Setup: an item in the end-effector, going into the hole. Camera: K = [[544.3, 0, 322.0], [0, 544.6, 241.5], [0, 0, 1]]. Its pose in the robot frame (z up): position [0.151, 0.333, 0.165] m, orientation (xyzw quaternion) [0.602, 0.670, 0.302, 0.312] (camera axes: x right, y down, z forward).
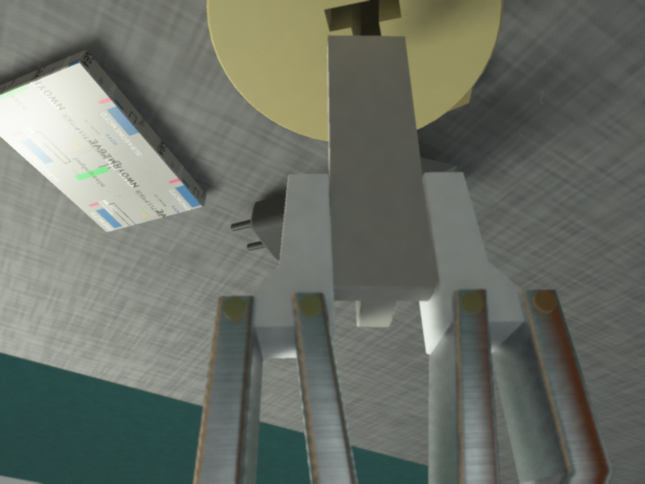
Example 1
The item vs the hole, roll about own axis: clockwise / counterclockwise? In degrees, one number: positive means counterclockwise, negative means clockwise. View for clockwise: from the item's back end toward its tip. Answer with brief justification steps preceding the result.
Across its tip, its midline runs from (328, 64) to (398, 65)
Matched to the hole, that would run from (329, 72) to (398, 58)
So it's rolled about 15° clockwise
Answer: -15
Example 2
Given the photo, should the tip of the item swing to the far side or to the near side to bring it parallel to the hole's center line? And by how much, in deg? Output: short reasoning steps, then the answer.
Tip at (363, 65)
50 mm back along its center line: (371, 199)
If it were straight, that would be at (361, 181)
The difference has a component of 19.2 px to the far side
At about 2.76 px/mm, that's 19.2 / 2.76 = 7.0 mm
Its back end leans asin(7.0 / 50) = 8° that way, so its tip points to the near side
Answer: far side, 8 degrees
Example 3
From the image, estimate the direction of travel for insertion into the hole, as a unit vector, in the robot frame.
[0.00, 0.00, -1.00]
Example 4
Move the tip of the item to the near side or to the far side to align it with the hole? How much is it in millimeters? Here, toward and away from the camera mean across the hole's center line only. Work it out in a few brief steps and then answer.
Tip at (363, 65), hole at (367, 35)
Gap along the axis ≈ 13.5 mm
Pushed straight in, it lands at (363, 41)
Its miss has a component of 5.0 px to the far side
Scale that way ≈ 2.87 px/mm
Offset = 5.0 / 2.87 = 1.7 mm
Answer: near side, 1.7 mm
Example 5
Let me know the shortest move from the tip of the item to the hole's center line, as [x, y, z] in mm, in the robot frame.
[-1.9, 0.9, 0.0]
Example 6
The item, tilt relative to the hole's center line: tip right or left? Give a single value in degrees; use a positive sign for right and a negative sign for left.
-3
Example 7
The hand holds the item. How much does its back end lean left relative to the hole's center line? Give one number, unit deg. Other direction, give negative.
-3
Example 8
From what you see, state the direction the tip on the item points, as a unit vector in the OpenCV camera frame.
[-0.01, -0.86, 0.51]
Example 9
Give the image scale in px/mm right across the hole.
3.2
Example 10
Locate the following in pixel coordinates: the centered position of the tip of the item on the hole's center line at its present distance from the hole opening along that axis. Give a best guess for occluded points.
(367, 60)
